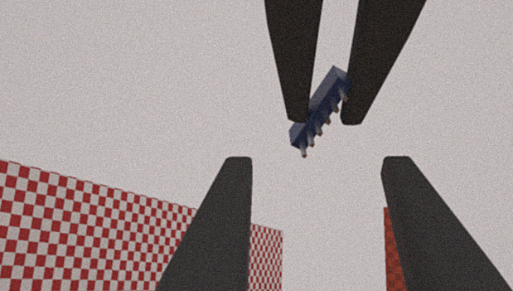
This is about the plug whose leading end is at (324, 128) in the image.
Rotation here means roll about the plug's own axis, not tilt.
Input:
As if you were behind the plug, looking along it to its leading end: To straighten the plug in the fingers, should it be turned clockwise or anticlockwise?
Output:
clockwise
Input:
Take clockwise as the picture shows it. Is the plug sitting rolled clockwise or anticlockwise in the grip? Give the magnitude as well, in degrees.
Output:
clockwise, 25.7°
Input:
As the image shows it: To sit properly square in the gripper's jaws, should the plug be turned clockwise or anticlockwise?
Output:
anticlockwise
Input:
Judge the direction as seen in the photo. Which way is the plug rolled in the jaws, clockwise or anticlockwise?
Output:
clockwise
